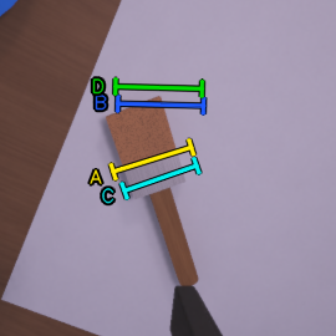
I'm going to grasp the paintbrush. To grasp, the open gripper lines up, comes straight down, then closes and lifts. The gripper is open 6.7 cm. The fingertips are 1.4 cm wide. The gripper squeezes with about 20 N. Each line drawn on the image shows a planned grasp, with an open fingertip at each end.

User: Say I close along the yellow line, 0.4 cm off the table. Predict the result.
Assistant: It's held firmly, and lifts cleanly.
